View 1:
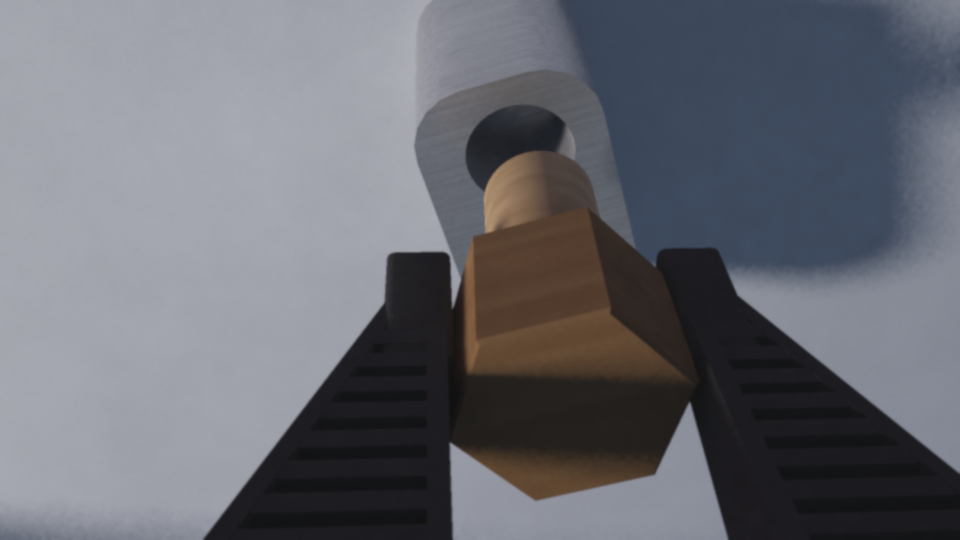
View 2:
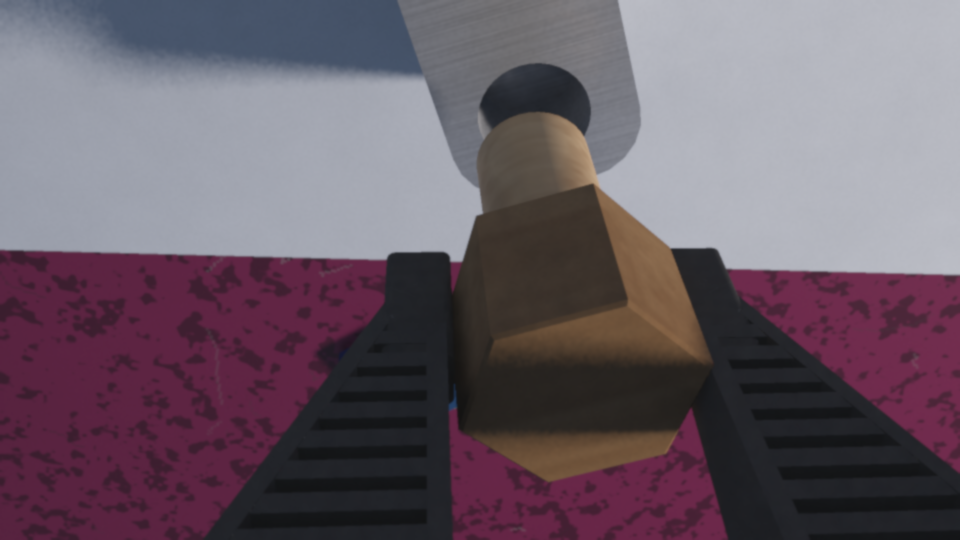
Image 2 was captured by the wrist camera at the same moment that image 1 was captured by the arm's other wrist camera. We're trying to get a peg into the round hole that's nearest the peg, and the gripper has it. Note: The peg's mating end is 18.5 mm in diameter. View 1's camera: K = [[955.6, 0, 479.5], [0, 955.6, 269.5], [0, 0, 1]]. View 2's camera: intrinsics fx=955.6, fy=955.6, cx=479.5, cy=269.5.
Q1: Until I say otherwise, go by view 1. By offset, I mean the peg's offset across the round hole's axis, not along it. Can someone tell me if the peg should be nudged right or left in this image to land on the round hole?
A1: It should be nudged left.
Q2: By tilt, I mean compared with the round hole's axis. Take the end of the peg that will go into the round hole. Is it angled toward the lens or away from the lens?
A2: Away from the lens
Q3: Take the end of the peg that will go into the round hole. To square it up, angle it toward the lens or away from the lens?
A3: Toward the lens
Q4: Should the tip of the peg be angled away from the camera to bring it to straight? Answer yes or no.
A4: no
